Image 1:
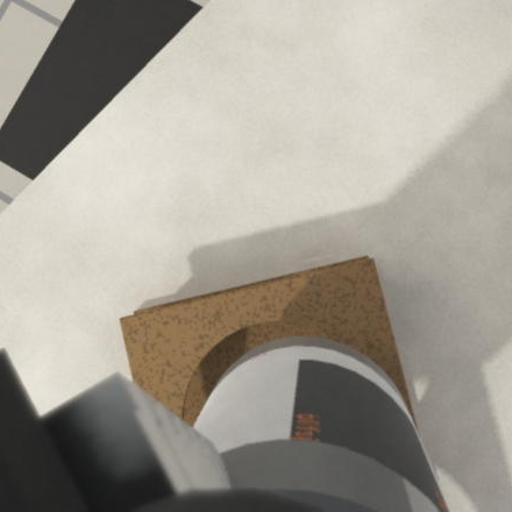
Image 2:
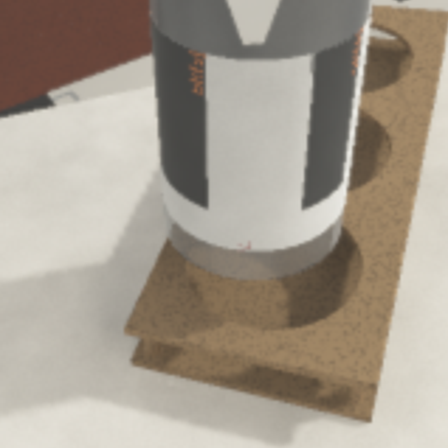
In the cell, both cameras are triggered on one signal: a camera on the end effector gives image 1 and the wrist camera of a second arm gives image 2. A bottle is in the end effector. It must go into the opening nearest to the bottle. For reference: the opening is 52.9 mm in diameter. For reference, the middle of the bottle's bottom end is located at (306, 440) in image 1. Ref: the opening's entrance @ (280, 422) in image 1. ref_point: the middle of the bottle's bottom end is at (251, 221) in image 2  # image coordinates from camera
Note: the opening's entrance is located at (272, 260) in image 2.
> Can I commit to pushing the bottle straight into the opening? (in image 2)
Not yet. Swing the bottle's rear end 3 deg to the left, pivoting on its leading end. Shift the bottle 5.8 mm to the right and 3.5 mm nearer to the camera. Then guide it straight in.
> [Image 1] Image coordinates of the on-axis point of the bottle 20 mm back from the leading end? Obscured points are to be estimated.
(304, 474)
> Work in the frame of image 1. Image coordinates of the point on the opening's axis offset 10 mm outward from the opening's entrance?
(279, 433)
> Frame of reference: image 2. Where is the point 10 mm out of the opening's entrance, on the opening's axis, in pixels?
(272, 237)
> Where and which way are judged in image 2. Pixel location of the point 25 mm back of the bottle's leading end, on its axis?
(254, 154)
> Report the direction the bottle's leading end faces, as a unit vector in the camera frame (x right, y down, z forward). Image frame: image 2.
[0.07, 0.72, 0.69]
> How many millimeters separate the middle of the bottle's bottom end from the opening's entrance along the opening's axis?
13.5 mm
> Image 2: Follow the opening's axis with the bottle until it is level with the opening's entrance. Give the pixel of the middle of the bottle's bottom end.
(252, 252)
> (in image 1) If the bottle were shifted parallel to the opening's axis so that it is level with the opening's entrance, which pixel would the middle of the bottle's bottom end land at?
(306, 423)
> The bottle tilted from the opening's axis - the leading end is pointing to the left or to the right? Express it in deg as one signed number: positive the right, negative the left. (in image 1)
1
